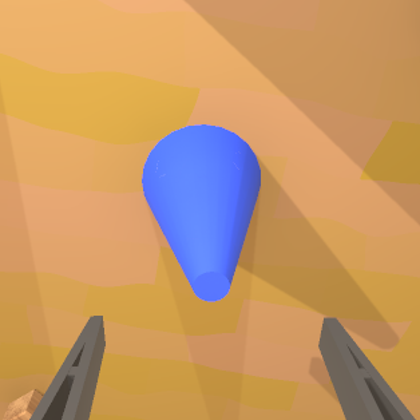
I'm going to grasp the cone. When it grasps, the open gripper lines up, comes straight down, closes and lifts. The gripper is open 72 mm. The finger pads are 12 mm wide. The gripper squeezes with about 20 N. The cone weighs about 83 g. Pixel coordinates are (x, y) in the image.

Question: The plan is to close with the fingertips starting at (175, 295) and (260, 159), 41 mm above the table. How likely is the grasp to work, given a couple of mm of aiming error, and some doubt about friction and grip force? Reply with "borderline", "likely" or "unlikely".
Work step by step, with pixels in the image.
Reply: Way in: clear.
The fingers overlap it by 41 mm from their tips.
Width at the pads: 34 mm
Once gripped, the pads press on it about 15° from head-on.
Weight: about 83 g
Center of mass: (203, 205), 6 mm horizontally from the middle of where it's gripped
The pads can hold that.
Answer: likely
